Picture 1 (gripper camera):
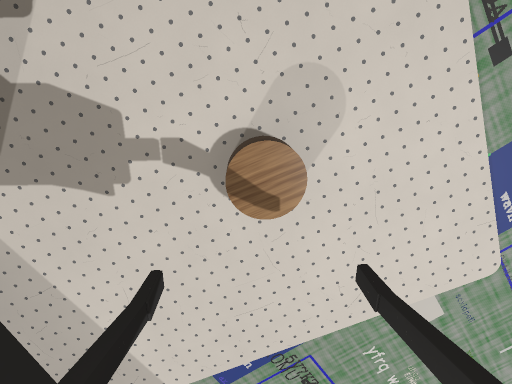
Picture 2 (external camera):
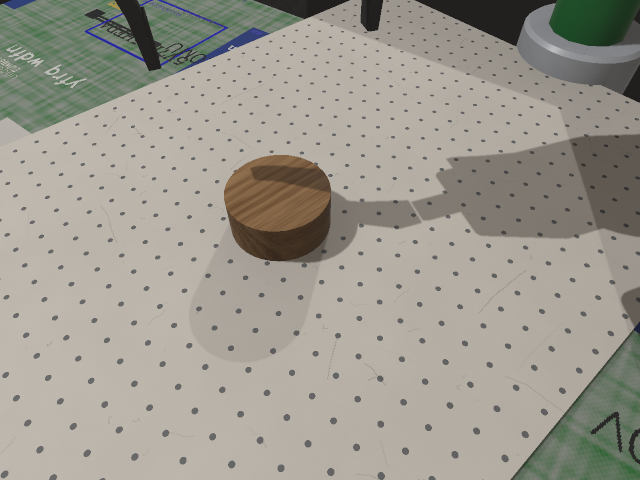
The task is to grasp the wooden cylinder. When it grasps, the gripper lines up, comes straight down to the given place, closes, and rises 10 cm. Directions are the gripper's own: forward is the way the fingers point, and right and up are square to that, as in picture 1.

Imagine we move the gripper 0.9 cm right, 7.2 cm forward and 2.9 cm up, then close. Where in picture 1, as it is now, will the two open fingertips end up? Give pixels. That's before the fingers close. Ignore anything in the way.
(198, 179) and (333, 177)

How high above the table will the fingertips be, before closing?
1.6 cm

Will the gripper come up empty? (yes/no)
no

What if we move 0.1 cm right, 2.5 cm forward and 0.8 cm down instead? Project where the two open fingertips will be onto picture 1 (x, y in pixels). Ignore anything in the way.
(177, 264) and (339, 259)

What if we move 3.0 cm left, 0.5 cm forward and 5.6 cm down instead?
(121, 359) and (290, 351)
